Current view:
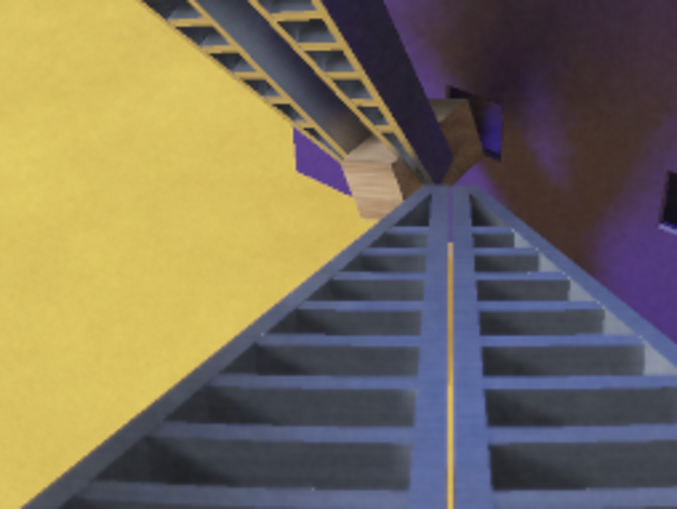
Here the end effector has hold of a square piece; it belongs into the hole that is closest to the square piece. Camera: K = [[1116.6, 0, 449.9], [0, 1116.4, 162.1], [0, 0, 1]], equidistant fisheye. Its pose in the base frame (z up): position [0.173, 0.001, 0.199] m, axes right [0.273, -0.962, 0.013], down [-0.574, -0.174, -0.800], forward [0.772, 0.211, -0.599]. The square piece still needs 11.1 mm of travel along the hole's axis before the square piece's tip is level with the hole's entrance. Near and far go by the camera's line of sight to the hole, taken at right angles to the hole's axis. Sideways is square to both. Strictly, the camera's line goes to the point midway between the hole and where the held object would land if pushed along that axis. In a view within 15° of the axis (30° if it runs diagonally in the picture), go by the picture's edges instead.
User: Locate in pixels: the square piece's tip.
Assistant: (450, 126)
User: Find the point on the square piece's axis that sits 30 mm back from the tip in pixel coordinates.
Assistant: (385, 183)
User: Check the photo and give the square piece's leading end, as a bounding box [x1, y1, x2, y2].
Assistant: [417, 98, 484, 155]
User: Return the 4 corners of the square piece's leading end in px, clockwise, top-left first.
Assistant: (417, 98), (467, 98), (484, 155), (435, 153)
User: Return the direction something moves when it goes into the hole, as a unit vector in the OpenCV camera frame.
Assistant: [0.56, -0.49, 0.66]
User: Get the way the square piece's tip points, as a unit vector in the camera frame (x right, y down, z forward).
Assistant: [0.55, -0.50, 0.67]
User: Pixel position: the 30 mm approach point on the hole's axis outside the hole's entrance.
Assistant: (410, 176)
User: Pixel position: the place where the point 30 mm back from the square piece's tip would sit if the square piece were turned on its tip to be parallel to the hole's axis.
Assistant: (383, 182)
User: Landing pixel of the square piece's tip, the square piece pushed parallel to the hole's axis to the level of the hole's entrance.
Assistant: (473, 108)
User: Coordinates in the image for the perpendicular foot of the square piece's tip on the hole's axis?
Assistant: (450, 141)
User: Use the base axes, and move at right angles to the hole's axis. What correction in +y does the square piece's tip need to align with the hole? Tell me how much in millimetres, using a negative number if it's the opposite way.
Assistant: -0.1
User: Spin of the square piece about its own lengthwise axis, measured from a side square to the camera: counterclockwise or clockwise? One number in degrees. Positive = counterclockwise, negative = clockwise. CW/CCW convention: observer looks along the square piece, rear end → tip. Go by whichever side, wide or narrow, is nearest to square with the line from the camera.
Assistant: -32
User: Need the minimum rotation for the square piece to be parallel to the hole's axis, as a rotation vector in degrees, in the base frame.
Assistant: [0, 1, -1]
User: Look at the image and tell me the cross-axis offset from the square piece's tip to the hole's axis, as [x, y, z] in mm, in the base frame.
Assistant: [0.0, -0.1, -5.0]
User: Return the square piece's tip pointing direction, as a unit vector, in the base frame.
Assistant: [0.95, -0.30, 0.01]
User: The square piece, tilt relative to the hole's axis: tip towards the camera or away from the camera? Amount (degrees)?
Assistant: 0°
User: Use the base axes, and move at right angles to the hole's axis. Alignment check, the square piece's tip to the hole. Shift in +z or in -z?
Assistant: -z
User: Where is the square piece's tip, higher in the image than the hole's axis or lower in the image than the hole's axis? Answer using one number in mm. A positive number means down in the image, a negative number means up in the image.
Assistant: -3.2
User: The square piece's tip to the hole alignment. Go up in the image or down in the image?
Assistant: down
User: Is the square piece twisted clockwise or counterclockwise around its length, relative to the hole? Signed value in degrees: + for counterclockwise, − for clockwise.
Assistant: 20
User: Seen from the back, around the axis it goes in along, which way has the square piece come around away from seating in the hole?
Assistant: Counterclockwise
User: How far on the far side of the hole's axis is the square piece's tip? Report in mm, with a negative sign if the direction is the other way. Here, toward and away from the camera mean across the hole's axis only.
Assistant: -3.8
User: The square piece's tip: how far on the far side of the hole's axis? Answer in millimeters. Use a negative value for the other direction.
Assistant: -3.8
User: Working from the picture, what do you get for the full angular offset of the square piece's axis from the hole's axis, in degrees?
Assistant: 1°
